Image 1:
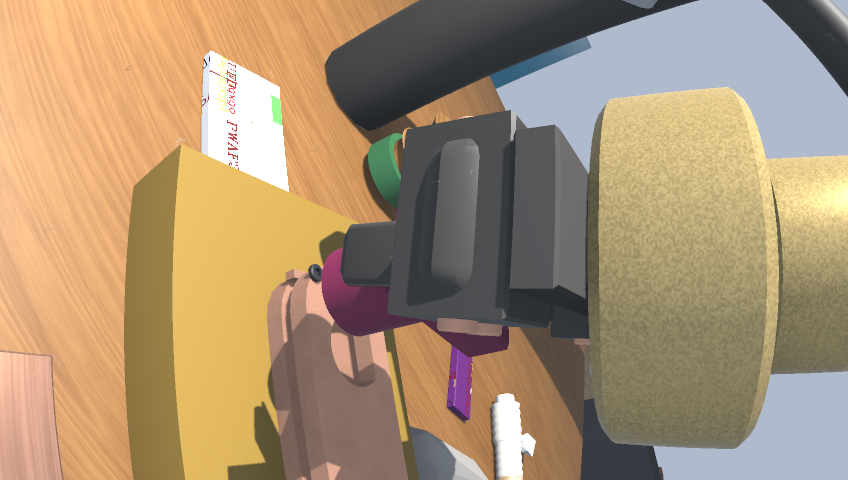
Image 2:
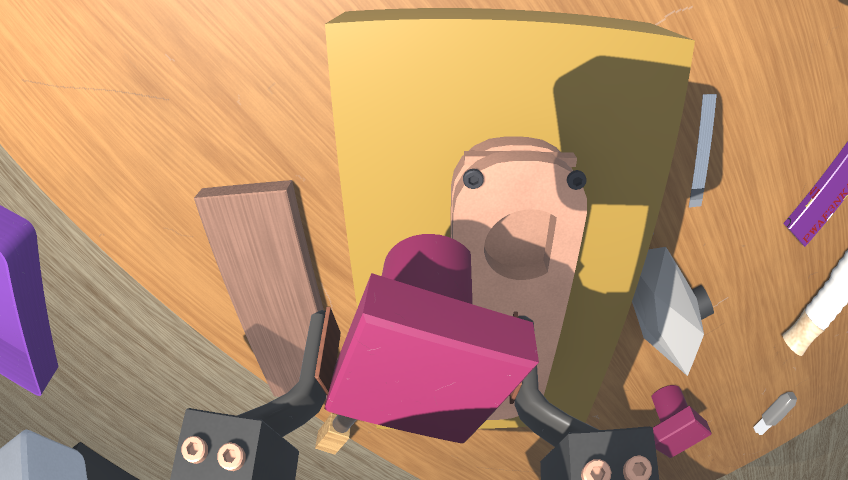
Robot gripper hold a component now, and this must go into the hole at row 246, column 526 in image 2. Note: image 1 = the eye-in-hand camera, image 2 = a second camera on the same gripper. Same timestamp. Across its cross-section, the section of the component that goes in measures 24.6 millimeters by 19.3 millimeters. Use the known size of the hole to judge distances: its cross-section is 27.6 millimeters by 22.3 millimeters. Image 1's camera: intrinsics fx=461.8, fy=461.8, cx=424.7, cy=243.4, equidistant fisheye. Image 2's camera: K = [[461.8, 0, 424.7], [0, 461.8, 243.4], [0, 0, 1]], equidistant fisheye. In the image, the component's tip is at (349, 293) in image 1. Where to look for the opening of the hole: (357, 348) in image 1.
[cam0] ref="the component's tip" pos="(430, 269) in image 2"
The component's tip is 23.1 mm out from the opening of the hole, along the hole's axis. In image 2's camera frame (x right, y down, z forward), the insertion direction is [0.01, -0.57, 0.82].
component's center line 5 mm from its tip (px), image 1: (363, 288)
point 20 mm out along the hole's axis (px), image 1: (404, 335)
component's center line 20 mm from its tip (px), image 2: (426, 324)
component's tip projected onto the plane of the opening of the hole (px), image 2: (430, 222)
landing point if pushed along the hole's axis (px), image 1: (291, 312)
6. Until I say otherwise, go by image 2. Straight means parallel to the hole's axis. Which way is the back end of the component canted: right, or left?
It's canted left.
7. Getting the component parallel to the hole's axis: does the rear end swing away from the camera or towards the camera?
towards
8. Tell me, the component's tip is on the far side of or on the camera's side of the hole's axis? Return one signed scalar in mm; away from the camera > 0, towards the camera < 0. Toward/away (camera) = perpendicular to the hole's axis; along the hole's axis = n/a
-14.6
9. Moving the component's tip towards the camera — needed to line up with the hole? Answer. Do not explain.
no
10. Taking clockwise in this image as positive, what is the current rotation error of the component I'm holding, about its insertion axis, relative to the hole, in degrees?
+22°
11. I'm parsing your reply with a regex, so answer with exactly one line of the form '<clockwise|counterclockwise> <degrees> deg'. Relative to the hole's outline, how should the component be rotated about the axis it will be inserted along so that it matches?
counterclockwise 22 deg
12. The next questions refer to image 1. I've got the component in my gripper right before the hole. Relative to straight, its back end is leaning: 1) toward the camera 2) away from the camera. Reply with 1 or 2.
1
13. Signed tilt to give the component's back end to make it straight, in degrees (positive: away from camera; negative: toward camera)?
+3°
